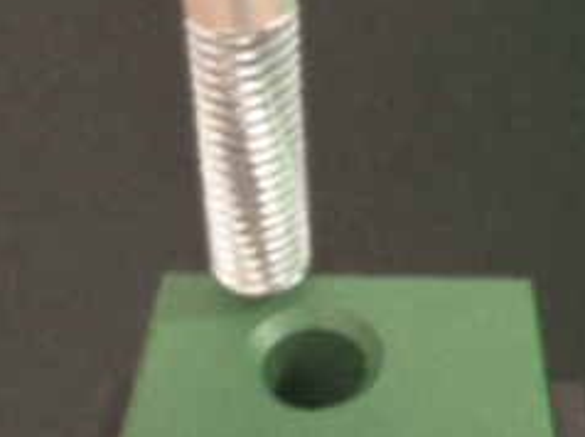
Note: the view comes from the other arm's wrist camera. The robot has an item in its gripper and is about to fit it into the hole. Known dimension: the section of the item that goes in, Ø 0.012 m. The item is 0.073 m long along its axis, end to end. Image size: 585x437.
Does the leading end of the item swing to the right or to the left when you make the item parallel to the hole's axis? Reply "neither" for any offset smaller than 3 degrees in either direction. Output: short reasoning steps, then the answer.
Leading end at (261, 264)
30 mm back along its center line: (245, 60)
If it were straight, that would be at (245, 60)
The difference has a component of 0.0 px to the left
At about 9.25 px/mm, that's 0.0 / 9.25 = 0.0 mm
Its rear end leans asin(0.0 / 30) = 0° that way
So: neither

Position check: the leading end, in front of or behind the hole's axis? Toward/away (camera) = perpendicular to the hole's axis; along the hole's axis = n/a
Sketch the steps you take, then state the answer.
Leading end at (261, 264), hole at (313, 355)
Gap along the axis ≈ 2.5 mm
Pushed straight in, it lands at (262, 279)
Its miss has a component of 79.8 px away from the viewer
Scale that way ≈ 6.0 px/mm
Offset = 79.8 / 6.0 = 13.3 mm
So: Behind

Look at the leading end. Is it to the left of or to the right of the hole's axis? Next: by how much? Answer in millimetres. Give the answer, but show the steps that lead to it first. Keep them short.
Leading end at (261, 264), hole at (313, 355)
Gap along the axis ≈ 2.5 mm
Pushed straight in, it lands at (262, 279)
Its miss has a component of 46.3 px to the left
Scale that way ≈ 8.3 px/mm
Offset = 46.3 / 8.3 = 5.6 mm
So: Left, 5.6 mm

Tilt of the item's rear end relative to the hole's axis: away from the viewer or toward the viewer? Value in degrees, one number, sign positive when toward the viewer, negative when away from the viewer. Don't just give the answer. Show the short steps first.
If it were straight, the item would be seen about 47° from end-on
It's seen about 47° from end-on
Its rear end leans 47 - 47 = 0°
So: 0
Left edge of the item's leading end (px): (214, 267)
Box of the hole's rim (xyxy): [260, 316, 366, 397]
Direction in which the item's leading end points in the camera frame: [0.00, 0.83, 0.55]
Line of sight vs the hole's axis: 42 degrees
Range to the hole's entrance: 12.6 cm
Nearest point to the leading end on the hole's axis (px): (312, 339)
